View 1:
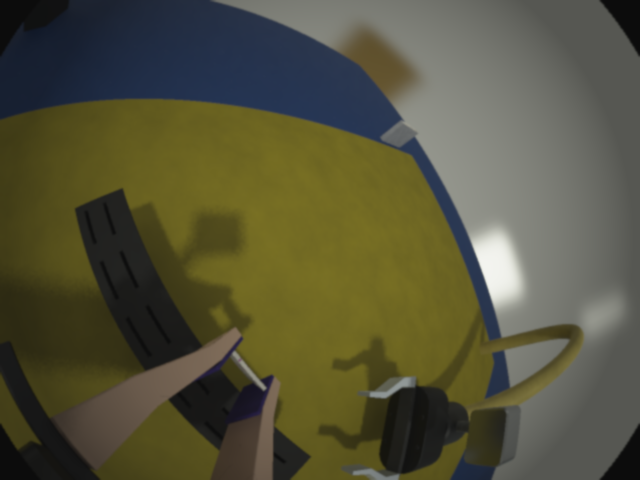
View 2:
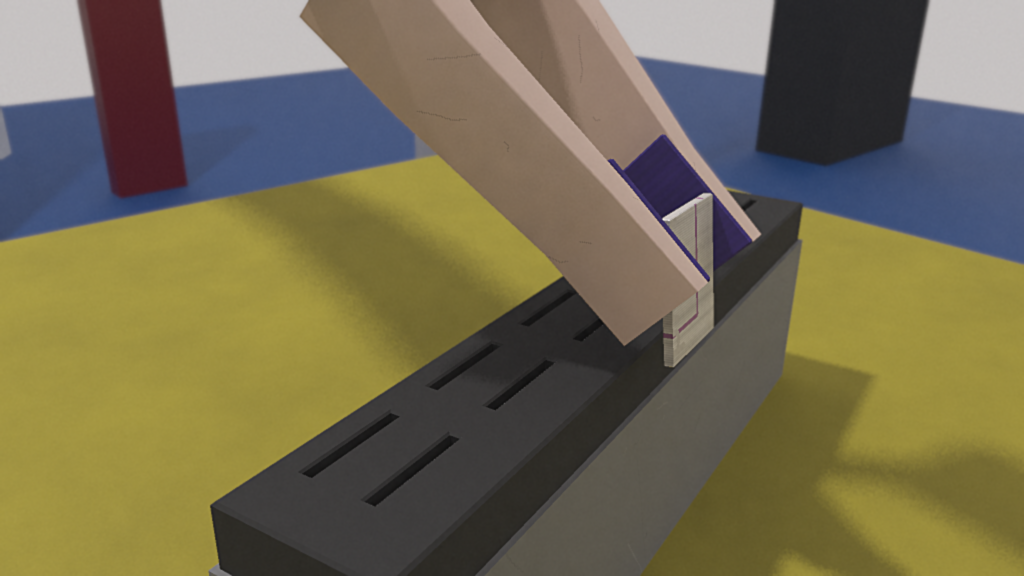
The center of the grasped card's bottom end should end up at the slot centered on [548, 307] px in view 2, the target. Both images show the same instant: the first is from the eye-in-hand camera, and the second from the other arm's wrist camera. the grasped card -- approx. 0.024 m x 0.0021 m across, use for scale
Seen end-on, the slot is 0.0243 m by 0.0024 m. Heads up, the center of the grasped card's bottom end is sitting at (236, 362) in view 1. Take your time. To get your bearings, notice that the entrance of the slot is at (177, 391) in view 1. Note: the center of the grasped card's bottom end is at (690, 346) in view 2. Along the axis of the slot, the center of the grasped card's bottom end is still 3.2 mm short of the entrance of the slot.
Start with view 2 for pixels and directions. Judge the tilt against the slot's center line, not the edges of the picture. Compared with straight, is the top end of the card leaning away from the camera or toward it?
Away

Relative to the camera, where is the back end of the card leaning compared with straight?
Away from the camera

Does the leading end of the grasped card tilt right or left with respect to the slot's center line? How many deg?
Right, 6 degrees

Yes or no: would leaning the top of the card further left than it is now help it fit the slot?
no

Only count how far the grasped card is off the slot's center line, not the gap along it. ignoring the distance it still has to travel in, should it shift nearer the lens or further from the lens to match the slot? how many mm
further from the lens, 23.2 mm

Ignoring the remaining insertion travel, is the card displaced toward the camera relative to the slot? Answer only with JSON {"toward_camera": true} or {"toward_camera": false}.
{"toward_camera": true}
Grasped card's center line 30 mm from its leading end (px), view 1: (248, 370)
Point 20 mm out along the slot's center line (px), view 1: (179, 399)
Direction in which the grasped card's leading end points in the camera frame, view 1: [-0.51, 0.36, 0.78]
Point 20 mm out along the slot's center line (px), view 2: (551, 232)
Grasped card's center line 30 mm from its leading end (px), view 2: (687, 215)
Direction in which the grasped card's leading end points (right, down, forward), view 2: [0.08, 0.95, 0.31]
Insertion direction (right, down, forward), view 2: [-0.01, 0.92, 0.39]
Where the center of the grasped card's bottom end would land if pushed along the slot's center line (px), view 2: (688, 359)
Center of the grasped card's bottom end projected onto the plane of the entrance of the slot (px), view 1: (235, 362)
